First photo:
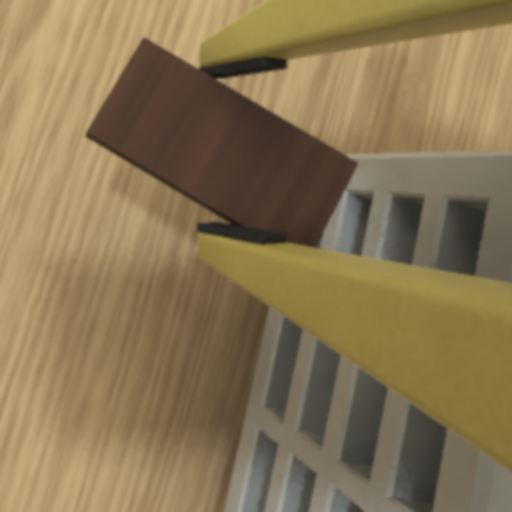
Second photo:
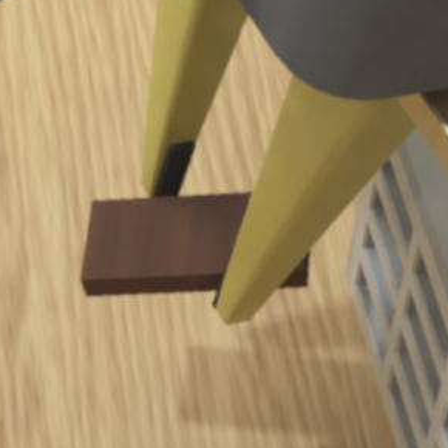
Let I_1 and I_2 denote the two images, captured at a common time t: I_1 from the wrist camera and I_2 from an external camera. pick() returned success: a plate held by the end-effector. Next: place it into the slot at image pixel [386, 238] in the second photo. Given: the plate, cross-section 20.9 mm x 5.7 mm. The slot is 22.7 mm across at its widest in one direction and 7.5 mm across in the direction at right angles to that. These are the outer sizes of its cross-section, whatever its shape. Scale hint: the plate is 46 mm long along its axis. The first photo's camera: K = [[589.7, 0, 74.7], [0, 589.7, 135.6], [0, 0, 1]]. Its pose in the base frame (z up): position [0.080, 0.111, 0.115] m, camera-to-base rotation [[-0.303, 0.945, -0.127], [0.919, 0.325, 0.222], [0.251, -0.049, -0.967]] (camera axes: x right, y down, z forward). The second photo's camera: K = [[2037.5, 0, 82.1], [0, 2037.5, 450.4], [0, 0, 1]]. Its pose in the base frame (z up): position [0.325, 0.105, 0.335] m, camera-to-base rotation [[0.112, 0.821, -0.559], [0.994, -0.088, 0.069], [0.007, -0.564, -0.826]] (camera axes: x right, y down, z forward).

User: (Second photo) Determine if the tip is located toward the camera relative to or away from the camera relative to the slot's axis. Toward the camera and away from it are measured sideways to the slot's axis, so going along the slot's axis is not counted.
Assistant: away
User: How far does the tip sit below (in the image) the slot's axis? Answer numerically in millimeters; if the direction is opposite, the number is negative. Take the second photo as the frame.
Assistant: -2.1
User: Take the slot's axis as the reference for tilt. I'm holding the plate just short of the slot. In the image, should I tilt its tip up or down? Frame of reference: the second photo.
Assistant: Up
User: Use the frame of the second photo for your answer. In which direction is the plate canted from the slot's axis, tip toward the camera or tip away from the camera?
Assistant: toward
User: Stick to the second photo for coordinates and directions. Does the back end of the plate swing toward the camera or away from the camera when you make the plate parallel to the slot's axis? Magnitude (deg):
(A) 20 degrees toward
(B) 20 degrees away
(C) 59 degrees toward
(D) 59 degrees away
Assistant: A
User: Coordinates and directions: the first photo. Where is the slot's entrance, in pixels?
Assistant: (394, 255)
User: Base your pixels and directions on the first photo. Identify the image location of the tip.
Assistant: (326, 213)
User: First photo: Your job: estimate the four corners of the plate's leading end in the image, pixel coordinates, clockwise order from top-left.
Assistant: (344, 166), (359, 163), (307, 263), (294, 261)
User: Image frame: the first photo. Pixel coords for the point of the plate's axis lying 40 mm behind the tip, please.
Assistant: (139, 102)
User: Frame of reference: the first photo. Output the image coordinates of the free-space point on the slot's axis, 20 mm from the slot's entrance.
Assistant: (303, 229)
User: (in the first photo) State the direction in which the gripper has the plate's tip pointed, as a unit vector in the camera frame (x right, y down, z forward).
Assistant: [0.86, 0.51, -0.03]
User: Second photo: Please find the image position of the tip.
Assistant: (309, 237)
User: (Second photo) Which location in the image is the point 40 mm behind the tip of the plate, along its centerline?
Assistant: (115, 247)
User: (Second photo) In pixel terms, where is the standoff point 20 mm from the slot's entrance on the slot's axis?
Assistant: (288, 250)
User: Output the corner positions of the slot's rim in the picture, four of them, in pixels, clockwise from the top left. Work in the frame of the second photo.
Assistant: (374, 183), (402, 270), (397, 294), (370, 208)
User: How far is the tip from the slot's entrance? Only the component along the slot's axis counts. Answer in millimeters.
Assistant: 14.6 mm
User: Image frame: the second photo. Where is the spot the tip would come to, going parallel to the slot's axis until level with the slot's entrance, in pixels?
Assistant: (379, 228)
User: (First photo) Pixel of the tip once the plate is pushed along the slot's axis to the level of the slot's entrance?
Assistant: (390, 231)
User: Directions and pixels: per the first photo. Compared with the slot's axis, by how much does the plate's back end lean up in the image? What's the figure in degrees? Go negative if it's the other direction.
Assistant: 15
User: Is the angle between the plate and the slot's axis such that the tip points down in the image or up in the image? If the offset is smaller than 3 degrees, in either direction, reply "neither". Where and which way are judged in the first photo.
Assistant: down
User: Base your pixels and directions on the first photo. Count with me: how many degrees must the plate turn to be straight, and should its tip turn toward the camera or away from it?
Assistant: 15 degrees, away from the camera.
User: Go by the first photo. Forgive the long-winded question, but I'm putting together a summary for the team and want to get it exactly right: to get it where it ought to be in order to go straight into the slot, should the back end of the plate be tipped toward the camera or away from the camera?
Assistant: Toward
